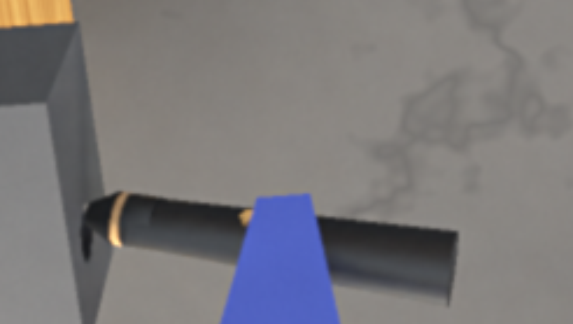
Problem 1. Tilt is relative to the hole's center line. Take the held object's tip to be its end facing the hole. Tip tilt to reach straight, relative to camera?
9° toward the camera.
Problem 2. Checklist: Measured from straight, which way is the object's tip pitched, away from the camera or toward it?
The tip is pitched 9° away from the camera.
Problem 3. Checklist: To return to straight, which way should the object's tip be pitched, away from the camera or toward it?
The tip should be pitched 9° toward the camera.
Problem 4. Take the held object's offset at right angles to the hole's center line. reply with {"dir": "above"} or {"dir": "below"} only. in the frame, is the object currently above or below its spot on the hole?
{"dir": "above"}
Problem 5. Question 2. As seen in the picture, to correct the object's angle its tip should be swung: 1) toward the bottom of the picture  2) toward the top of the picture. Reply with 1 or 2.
1
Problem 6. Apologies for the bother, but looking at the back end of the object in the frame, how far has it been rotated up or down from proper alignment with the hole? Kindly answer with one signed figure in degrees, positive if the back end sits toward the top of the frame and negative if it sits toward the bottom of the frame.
-11°
